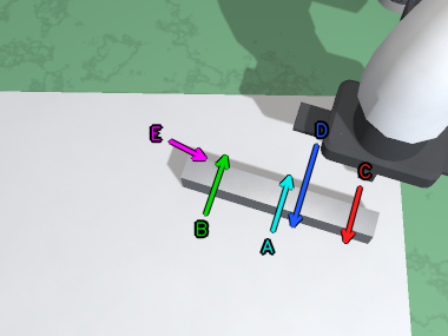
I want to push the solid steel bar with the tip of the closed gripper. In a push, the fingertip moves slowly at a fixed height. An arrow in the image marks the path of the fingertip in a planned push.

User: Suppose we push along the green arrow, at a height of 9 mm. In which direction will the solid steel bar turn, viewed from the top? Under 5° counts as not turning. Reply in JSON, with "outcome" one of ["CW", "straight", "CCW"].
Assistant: {"outcome": "CW"}
